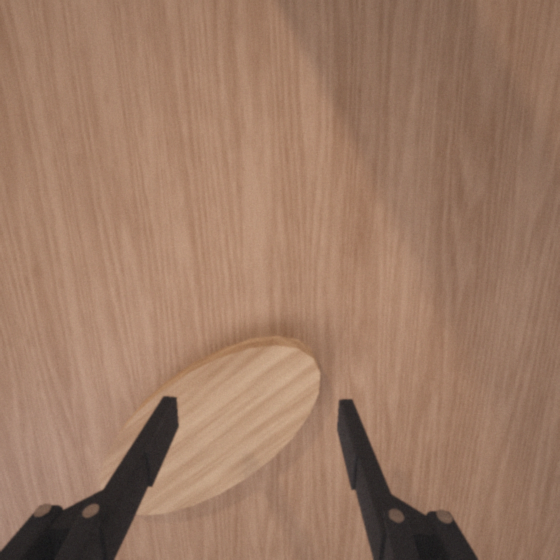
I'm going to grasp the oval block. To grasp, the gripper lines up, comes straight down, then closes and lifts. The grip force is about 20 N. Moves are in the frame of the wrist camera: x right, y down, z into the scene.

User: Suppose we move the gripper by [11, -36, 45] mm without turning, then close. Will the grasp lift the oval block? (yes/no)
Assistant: no
